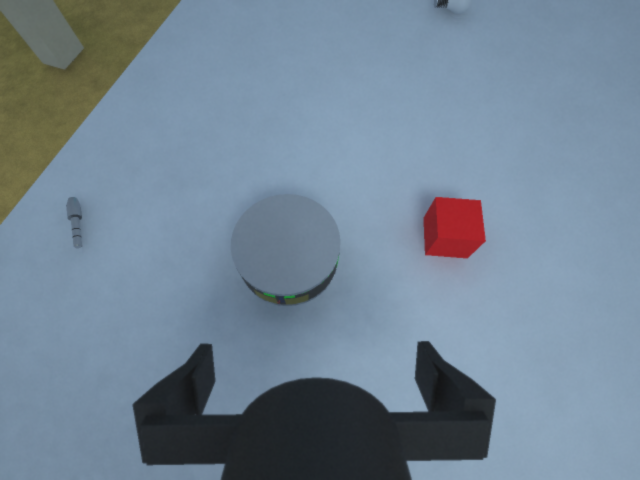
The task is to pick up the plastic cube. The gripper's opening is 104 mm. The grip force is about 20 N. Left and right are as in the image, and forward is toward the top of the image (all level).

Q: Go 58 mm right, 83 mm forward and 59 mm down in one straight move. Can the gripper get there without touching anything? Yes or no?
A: No
